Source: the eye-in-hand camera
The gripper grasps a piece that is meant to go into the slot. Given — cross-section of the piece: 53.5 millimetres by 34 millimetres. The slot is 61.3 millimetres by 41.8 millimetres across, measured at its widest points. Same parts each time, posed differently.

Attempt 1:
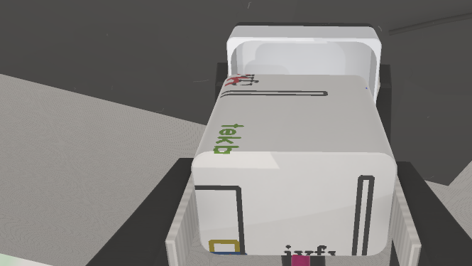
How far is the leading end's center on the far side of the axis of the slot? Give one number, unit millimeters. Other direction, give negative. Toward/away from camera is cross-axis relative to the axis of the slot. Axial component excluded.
0.2
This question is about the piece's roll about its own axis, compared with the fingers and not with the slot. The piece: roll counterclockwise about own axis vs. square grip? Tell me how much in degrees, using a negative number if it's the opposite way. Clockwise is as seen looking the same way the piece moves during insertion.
1
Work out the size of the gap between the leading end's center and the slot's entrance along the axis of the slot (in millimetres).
28.9

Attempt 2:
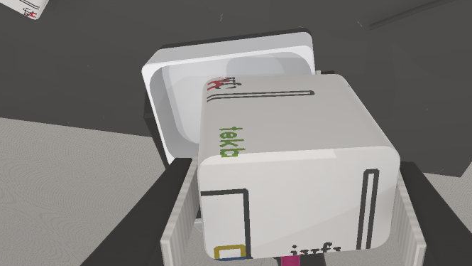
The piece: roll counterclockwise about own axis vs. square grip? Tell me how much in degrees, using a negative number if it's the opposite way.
0
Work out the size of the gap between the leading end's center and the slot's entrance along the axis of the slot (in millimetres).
4.3

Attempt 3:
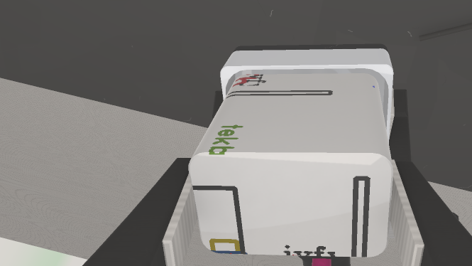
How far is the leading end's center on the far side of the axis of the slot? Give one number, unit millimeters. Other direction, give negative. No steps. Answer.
-3.1
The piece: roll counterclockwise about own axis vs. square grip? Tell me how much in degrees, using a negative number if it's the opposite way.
3
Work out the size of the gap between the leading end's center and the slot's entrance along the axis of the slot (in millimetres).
2.8
